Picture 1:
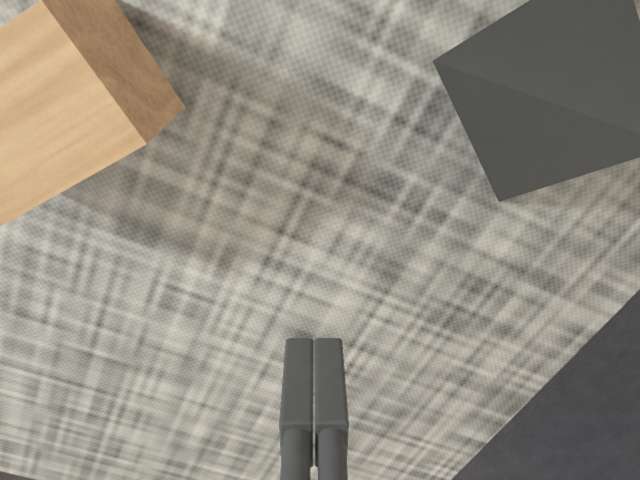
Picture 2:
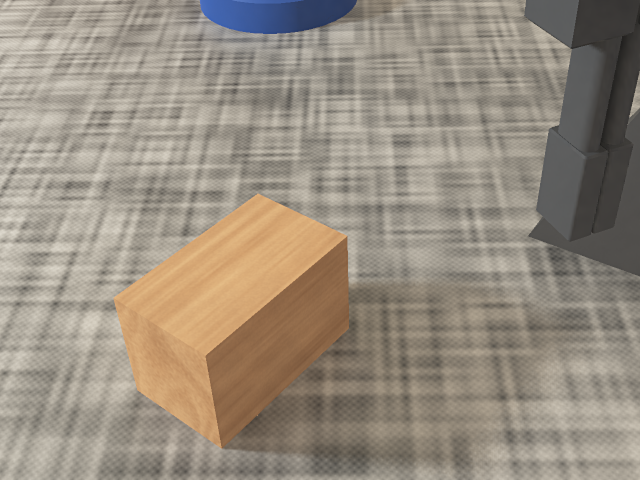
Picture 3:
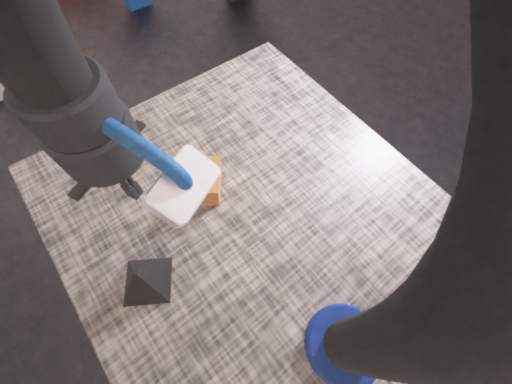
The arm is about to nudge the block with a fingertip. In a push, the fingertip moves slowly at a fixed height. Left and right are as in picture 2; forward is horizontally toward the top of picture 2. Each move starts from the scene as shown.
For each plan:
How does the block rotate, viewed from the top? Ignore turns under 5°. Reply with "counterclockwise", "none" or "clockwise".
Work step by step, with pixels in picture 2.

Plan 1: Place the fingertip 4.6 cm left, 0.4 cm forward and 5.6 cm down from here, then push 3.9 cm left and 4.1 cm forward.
Center of mass: (240, 314)
Path: (389, 358) to (269, 272)
Looking along the push, its line passes 2.5 cm right of the center of mass.
Pushing on the right turns it counterclockwise.
Answer: counterclockwise

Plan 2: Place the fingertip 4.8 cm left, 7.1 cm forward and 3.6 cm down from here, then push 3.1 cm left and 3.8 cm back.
Center of mass: (240, 314)
Path: (373, 177) to (282, 250)
Looking along the push, its line passes 0.1 cm right of the center of mass.
That leaves almost no lever to turn it.
Answer: none

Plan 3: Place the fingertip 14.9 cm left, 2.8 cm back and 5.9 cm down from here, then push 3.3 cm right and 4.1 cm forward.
Center of mass: (240, 314)
Path: (30, 462) to (166, 352)
Looking along the push, its line passes 1.7 cm left of the center of mass.
Pushing on the left turns it clockwise.
Answer: clockwise

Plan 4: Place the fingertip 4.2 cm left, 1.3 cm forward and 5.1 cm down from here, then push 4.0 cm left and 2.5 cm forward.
Center of mass: (240, 314)
Path: (402, 326) to (275, 275)
Looking along the push, its line passes 2.4 cm right of the center of mass.
Pushing on the right turns it counterclockwise.
Answer: counterclockwise

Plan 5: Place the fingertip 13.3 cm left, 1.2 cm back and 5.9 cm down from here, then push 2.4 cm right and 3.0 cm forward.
Center of mass: (240, 314)
Path: (97, 415) to (191, 339)
Looking along the push, its line passes 1.5 cm left of the center of mass.
Pushing on the left turns it clockwise.
Answer: clockwise
